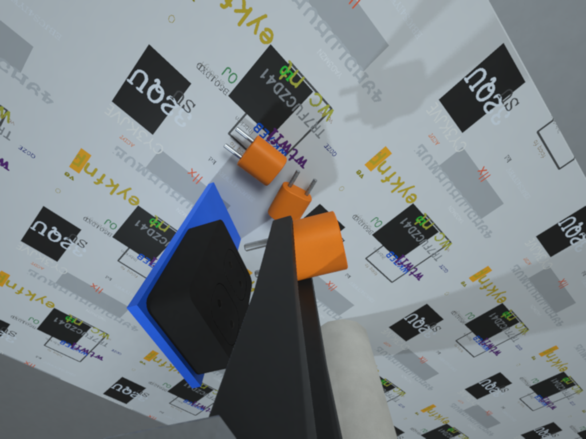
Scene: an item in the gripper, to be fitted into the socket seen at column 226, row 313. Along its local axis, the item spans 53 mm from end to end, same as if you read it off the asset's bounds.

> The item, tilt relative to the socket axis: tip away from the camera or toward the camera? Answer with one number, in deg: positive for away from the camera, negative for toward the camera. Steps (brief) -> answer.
If it were straight, the item would be seen about 72° from end-on
It's seen about 75° from end-on
Its tail end leans 75 - 72 = 3° away from the camera, so its tip points toward the camera
So: -3
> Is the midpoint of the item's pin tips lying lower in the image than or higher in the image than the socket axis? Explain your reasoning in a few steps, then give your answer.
Tip at [250, 261], socket at [226, 313]
Gap along the axis ≈ 29.1 mm
Pushed straight in, it lands at [204, 273]
Its miss has a component of 44.0 px up in the image
Scale that way ≈ 1.67 px/mm
Offset = 44.0 / 1.67 = 26.3 mm
So: Higher
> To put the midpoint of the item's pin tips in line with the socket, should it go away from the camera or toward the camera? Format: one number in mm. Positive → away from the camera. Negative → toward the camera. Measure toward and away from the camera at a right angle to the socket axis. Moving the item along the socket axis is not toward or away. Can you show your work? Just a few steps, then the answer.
Tip at [250, 261], socket at [226, 313]
Gap along the axis ≈ 29.1 mm
Pushed straight in, it lands at [204, 273]
Its miss has a component of 13.7 px toward the camera
Scale that way ≈ 0.74 px/mm
Offset = 13.7 / 0.74 = 18.5 mm
So: 18.5
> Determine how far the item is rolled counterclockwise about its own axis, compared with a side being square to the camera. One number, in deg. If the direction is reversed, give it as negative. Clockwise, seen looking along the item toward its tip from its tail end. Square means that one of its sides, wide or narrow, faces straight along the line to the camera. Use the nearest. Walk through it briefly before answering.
Across its tip, its midline runs from [243, 244] to [256, 277]
Square to the camera, that would run from [246, 241] to [254, 281]
So it's rolled about 32° counterclockwise
So: 32
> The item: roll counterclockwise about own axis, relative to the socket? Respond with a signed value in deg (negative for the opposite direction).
-2
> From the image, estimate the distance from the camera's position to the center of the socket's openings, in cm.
19.8 cm
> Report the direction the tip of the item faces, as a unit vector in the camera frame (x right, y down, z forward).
[-0.97, 0.24, 0.08]
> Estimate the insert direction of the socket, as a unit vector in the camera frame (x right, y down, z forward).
[-0.95, 0.27, 0.14]
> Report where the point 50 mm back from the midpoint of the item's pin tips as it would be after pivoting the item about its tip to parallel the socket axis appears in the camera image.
[335, 238]
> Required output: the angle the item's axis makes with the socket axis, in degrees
4°
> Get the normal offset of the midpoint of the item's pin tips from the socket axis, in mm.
32.3 mm
